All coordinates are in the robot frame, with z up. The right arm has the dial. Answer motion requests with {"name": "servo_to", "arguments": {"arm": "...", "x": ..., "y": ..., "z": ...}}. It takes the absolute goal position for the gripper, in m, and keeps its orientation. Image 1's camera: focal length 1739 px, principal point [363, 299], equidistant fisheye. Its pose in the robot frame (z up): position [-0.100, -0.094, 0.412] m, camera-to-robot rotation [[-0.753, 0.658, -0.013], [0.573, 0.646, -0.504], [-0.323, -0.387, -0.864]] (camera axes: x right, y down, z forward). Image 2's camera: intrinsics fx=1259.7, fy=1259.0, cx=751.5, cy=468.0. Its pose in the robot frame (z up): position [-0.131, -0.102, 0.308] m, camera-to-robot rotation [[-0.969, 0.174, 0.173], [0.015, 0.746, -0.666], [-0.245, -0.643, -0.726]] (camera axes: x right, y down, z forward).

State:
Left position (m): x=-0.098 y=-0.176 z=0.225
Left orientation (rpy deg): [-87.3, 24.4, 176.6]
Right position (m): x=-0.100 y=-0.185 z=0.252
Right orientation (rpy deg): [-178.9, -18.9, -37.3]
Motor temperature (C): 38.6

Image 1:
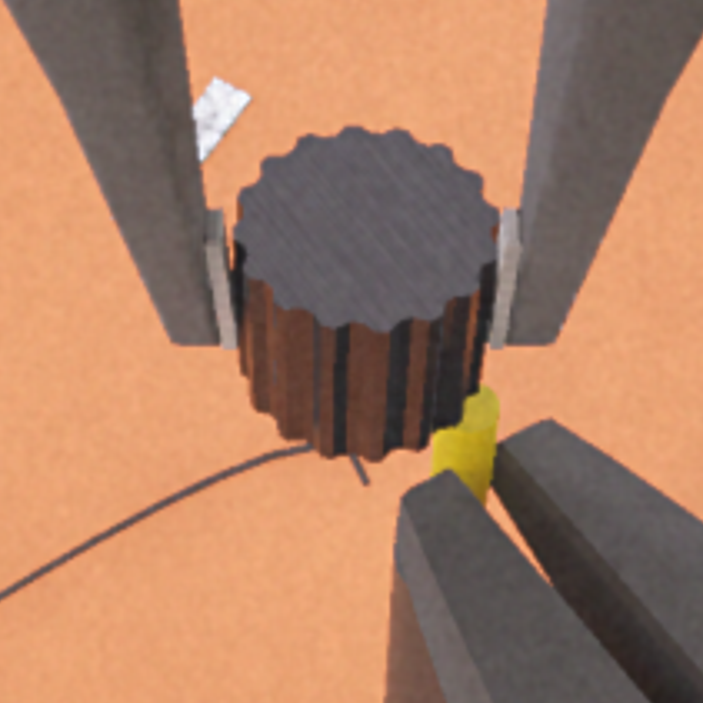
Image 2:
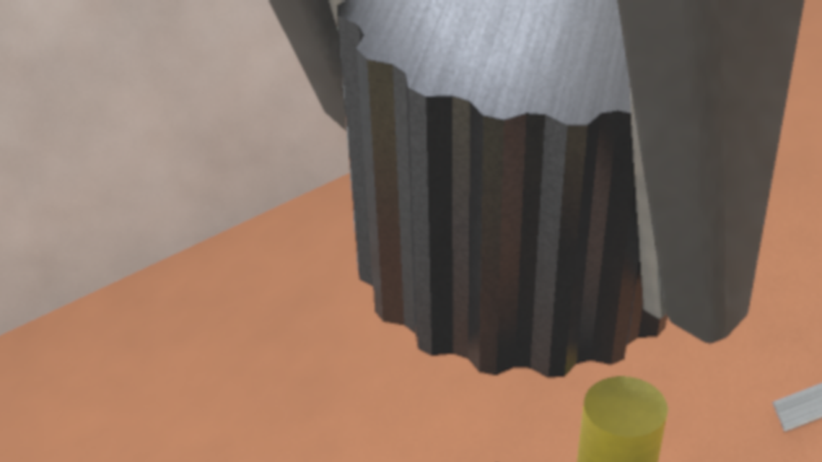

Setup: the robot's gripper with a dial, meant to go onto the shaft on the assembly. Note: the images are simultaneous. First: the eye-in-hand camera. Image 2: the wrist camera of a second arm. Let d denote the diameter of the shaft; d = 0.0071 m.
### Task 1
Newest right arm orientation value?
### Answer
[-178.9, -18.9, -37.3]
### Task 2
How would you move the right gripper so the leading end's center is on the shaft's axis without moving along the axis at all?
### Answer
{"name": "servo_to", "arguments": {"arm": "right", "x": -0.109, "y": -0.178, "z": 0.248}}
